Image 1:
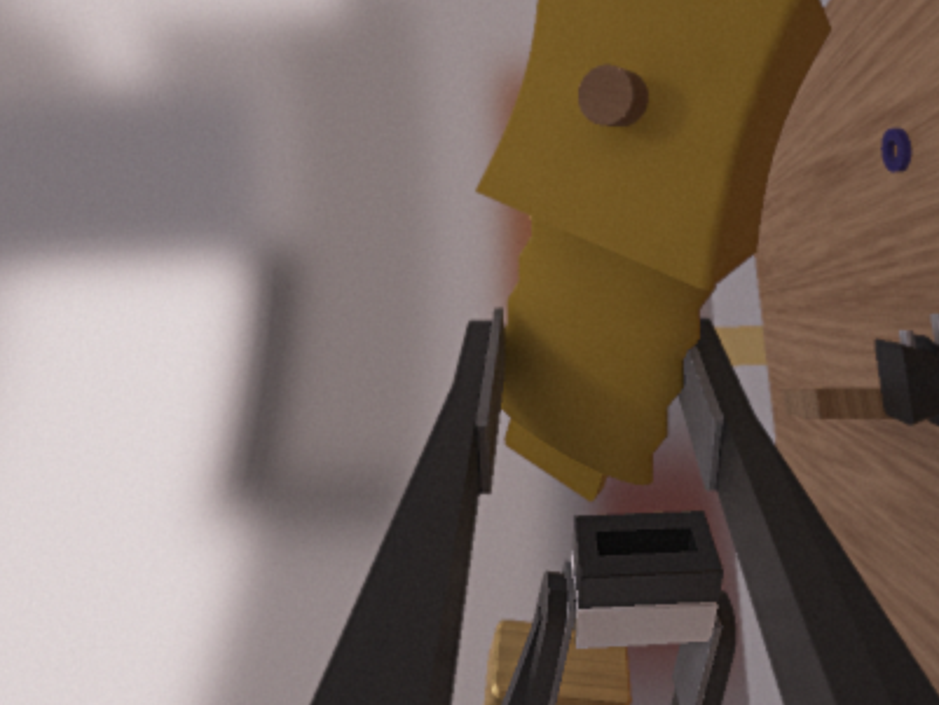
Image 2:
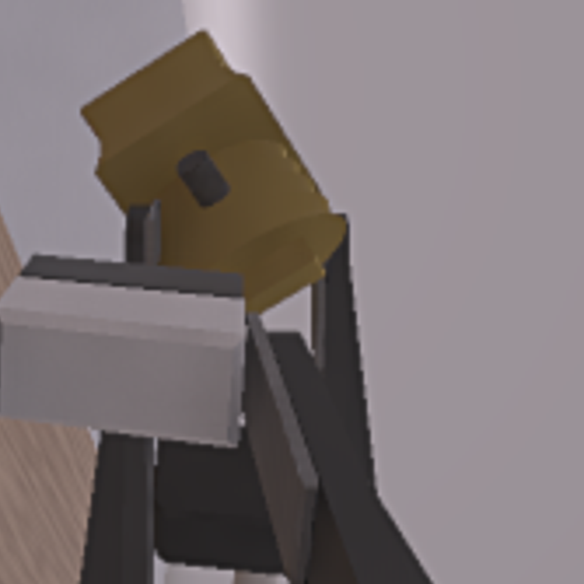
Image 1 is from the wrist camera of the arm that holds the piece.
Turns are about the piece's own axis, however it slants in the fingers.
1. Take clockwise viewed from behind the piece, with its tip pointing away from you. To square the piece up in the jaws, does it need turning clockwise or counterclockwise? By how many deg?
counterclockwise, 31°
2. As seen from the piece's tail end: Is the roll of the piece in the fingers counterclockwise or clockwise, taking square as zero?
clockwise
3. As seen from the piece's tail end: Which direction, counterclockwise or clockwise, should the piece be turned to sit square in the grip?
counterclockwise
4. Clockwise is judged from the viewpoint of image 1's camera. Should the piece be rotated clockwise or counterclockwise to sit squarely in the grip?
counterclockwise
